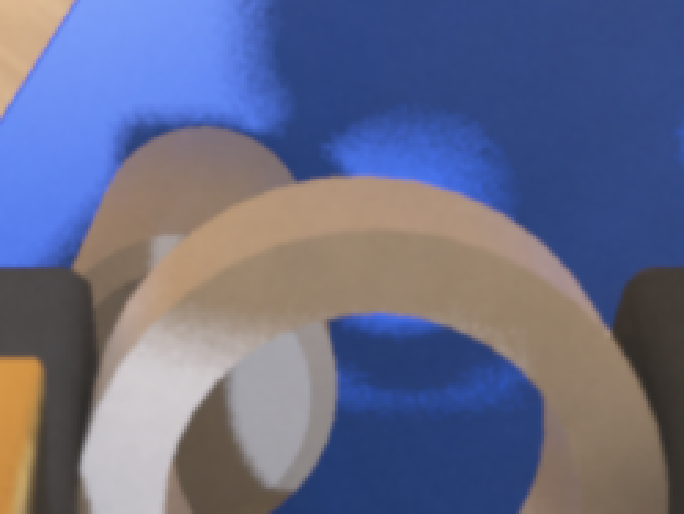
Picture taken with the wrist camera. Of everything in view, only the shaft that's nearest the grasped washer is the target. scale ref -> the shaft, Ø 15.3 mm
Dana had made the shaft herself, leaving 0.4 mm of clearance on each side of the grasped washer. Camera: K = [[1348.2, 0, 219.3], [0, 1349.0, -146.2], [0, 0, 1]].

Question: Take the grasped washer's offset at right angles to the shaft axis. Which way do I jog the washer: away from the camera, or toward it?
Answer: away

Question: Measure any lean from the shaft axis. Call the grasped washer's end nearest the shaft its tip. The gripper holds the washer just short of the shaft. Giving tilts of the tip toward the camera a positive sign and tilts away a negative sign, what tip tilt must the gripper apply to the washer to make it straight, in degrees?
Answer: -8°

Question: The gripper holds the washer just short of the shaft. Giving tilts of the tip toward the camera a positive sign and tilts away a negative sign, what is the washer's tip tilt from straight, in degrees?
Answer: +8°

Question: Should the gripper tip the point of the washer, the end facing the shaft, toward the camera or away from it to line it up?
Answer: Away from it

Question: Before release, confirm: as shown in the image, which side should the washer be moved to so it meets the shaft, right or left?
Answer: Left

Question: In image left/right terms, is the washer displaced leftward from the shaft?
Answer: No
